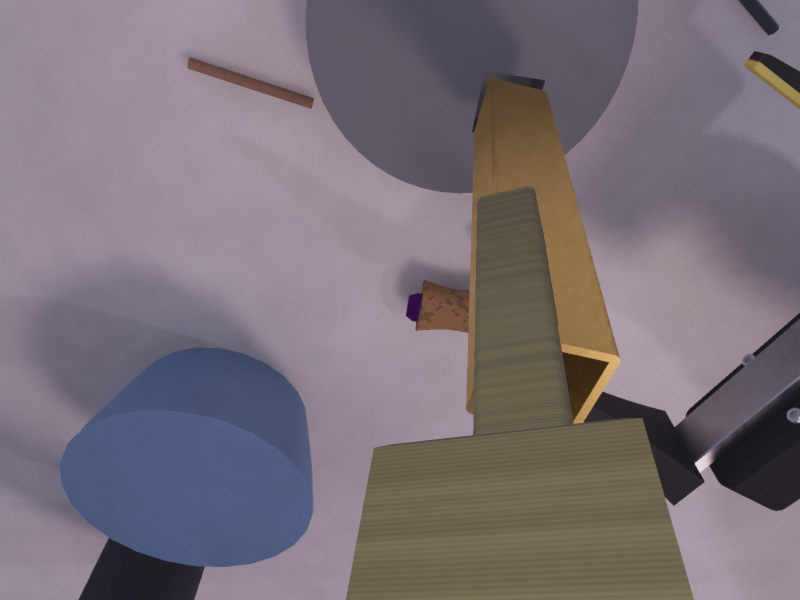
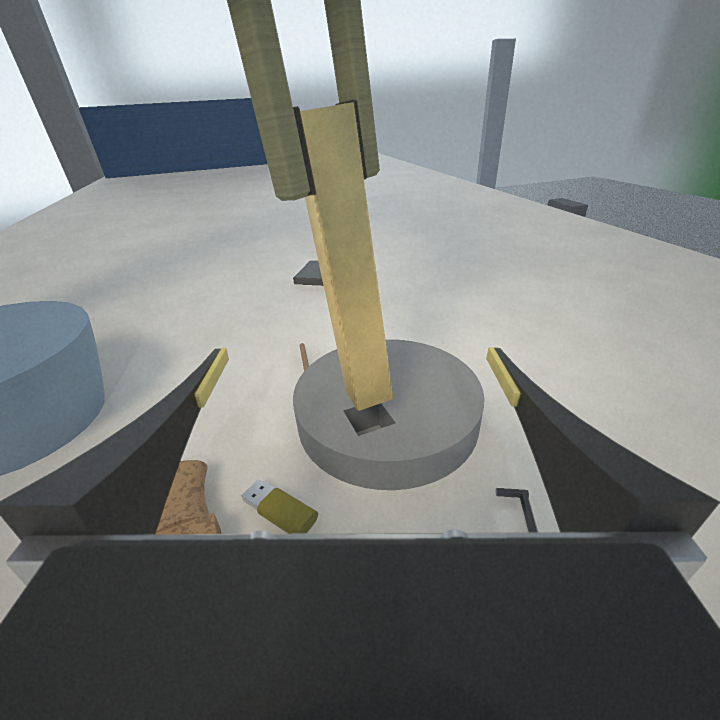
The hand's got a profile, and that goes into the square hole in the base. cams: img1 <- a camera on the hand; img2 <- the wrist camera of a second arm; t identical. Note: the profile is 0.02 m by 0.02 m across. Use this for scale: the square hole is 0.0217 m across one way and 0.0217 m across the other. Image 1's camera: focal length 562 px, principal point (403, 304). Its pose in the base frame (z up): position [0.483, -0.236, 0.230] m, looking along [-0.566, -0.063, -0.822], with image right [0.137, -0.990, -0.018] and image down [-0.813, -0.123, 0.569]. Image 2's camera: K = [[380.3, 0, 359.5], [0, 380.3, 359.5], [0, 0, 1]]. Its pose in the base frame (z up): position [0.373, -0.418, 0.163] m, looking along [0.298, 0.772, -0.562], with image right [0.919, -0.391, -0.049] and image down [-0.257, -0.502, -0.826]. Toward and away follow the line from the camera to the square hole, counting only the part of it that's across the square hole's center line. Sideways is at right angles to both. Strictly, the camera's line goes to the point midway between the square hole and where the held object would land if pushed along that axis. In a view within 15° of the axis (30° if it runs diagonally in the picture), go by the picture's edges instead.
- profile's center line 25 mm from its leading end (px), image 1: (513, 143)
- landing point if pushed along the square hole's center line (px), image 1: (504, 102)
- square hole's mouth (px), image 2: (368, 416)
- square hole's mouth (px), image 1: (507, 106)
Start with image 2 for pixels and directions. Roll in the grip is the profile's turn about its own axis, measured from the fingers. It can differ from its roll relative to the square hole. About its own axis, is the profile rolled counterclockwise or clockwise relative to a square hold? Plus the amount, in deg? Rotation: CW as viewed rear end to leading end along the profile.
28.7° clockwise
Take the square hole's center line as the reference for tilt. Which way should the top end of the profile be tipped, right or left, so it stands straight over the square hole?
It should be tipped right.
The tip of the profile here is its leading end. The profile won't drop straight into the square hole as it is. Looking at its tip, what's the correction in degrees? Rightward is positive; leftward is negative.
-5.9°
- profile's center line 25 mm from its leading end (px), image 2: (361, 353)
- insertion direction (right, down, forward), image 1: [0.02, -0.57, 0.82]
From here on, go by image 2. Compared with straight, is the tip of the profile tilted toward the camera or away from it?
The tip is tilted 2.6° toward the camera.
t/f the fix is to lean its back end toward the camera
true
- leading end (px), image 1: (509, 114)
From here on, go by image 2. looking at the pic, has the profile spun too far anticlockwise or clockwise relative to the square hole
clockwise
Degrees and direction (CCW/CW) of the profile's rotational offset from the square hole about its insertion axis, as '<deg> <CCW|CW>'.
3.4 CW
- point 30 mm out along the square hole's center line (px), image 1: (520, 133)
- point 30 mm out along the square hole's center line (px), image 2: (366, 371)
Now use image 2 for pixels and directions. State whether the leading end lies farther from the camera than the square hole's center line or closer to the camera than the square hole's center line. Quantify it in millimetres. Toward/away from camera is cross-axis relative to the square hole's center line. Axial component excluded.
2 mm farther
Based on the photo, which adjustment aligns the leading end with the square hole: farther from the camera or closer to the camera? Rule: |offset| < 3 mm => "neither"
neither
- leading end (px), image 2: (369, 394)
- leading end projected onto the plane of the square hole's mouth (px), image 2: (370, 414)
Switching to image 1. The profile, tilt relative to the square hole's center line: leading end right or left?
right
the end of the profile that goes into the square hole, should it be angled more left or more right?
left
